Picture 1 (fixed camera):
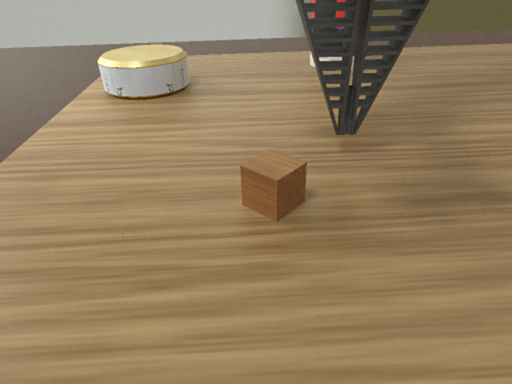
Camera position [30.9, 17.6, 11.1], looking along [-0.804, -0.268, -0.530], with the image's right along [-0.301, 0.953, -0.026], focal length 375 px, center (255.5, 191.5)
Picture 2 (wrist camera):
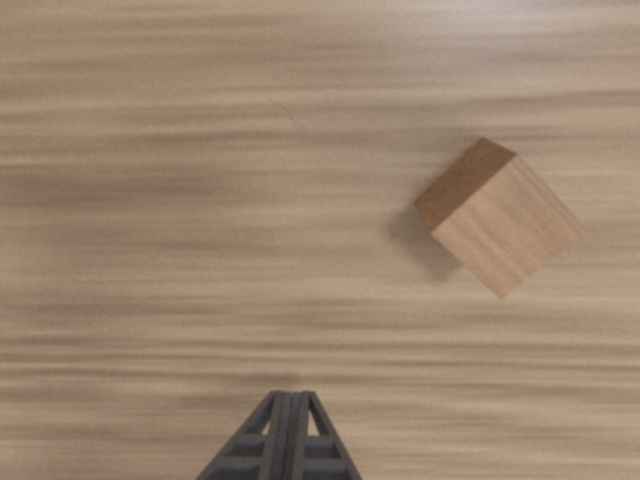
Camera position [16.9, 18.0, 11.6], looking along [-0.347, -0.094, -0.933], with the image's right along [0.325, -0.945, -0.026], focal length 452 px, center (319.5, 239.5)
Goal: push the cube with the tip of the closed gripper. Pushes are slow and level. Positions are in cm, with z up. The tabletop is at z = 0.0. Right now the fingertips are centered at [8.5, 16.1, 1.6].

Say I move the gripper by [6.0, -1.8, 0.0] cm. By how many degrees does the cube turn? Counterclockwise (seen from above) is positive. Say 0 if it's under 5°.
-18

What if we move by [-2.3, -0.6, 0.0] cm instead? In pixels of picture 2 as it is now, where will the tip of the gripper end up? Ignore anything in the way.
[290, 463]

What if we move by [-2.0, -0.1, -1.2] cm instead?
[280, 418]
